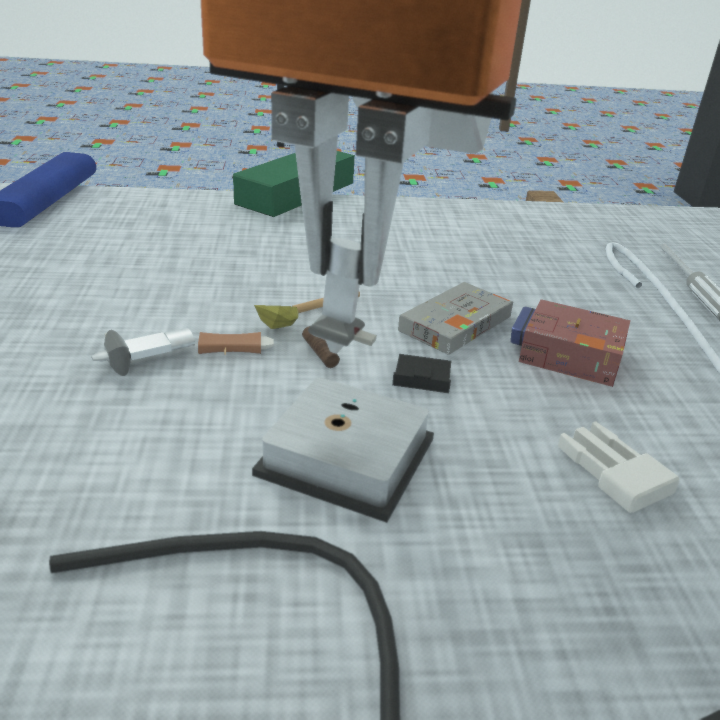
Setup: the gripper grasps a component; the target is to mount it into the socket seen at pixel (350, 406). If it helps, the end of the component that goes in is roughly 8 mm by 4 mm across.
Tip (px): (333, 351)
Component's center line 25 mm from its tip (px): (340, 301)
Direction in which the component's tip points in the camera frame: [-0.13, 0.82, 0.56]
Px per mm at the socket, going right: 2.2
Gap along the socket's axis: 27 mm
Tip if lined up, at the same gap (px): (353, 356)
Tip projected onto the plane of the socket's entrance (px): (331, 402)

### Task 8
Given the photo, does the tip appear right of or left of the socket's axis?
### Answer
Left

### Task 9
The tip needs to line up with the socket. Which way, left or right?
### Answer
Right

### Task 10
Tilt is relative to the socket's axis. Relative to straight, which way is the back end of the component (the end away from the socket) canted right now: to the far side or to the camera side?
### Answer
Camera side

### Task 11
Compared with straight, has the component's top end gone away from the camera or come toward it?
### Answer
Toward

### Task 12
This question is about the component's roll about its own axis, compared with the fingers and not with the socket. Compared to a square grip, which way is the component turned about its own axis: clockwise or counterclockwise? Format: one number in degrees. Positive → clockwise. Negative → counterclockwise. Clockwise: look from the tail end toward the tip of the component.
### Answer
0

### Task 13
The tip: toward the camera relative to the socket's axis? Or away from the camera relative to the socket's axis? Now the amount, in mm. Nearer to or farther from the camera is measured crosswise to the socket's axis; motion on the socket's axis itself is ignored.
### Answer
3 mm away
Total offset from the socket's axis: 9 mm
